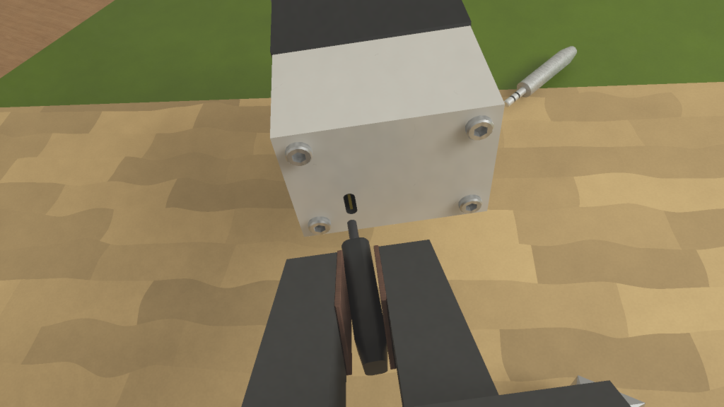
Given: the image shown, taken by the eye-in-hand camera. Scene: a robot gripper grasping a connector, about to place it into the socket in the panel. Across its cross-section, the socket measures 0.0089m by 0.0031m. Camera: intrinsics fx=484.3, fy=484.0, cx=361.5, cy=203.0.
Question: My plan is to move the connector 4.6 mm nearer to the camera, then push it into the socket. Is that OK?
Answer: Not yet. Swing the connector's tail end 2.4° to the left and 2.2° further from the camera, pivoting on its leading end. Then make that move, and push it straight in.
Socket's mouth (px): (350, 204)
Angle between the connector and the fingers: 32.5°
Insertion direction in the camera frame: [-0.10, -0.77, 0.63]
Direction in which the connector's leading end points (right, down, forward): [-0.14, -0.74, 0.65]
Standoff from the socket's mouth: 4.9 mm
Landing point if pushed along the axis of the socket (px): (351, 214)
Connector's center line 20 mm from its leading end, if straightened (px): (360, 293)
